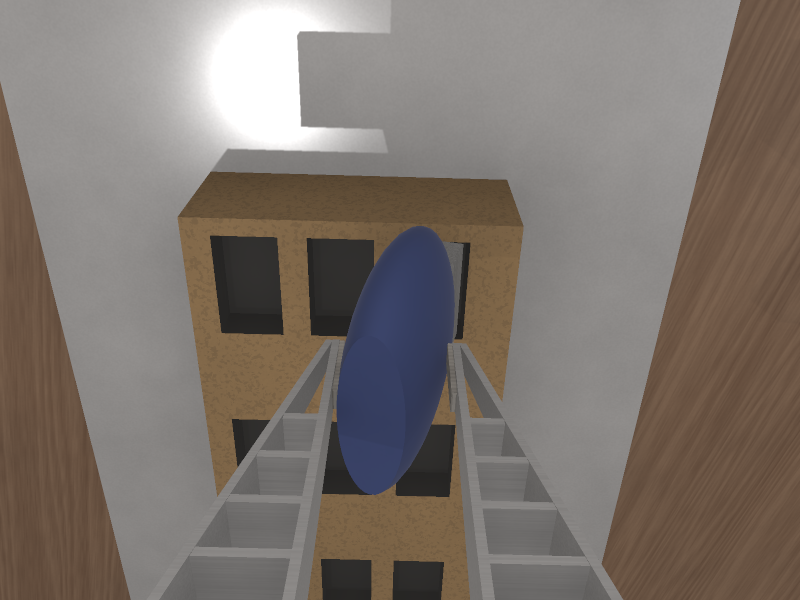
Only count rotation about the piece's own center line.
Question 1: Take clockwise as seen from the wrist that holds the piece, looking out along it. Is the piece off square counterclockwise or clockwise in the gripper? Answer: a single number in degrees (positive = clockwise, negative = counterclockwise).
0
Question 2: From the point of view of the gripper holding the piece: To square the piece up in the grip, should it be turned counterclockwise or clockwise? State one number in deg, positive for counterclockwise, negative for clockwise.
0
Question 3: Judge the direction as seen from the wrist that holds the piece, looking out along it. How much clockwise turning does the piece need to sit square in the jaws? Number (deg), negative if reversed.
0
